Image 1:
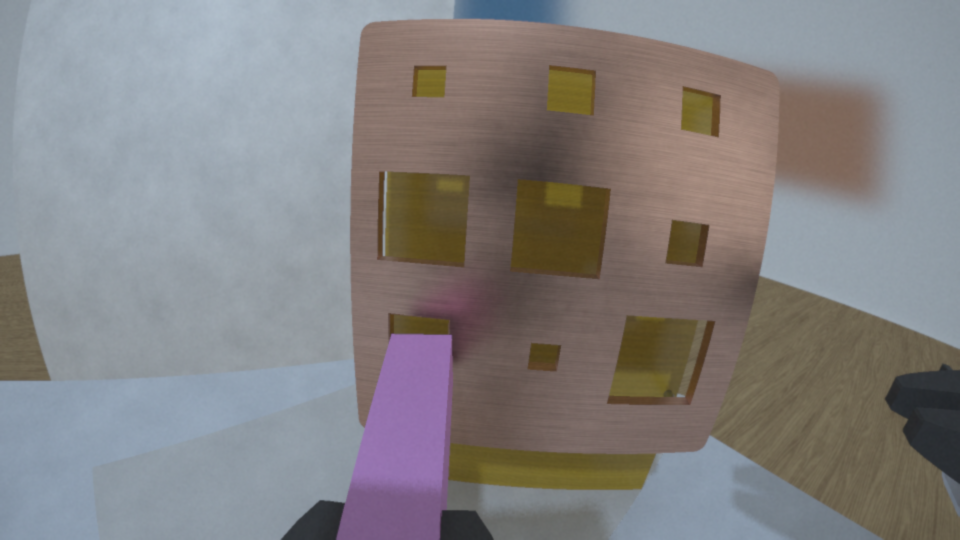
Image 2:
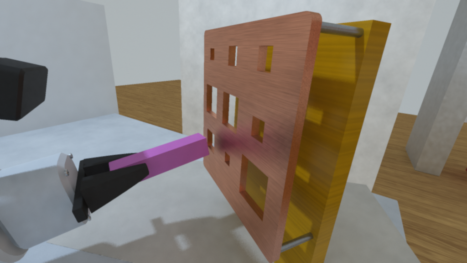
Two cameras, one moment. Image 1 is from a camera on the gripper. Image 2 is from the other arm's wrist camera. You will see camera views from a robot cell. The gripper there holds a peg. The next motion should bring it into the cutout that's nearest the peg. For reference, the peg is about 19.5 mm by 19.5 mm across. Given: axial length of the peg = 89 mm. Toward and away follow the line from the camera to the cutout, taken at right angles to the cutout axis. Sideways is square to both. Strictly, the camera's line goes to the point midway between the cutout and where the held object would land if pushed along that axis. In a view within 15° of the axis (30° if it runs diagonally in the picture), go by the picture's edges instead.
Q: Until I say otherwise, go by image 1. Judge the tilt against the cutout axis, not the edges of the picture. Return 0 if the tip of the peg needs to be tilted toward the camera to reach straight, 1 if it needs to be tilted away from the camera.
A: 1
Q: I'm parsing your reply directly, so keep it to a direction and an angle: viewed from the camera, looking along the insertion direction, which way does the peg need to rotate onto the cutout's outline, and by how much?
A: clockwise 3°
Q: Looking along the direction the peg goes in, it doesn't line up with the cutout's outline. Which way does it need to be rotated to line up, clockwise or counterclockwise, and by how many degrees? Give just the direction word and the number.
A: clockwise 3
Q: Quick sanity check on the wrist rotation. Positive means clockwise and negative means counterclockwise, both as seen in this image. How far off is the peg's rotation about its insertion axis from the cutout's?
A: -3°
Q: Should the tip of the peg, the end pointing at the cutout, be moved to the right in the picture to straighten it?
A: Yes
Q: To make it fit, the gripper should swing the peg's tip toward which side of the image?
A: Right
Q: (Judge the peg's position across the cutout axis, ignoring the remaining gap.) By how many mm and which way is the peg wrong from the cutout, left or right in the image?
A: 3.7 mm right
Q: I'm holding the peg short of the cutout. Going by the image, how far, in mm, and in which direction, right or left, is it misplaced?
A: 3.7 mm, right
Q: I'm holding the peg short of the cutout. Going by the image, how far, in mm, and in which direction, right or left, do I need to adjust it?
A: 3.7 mm, left
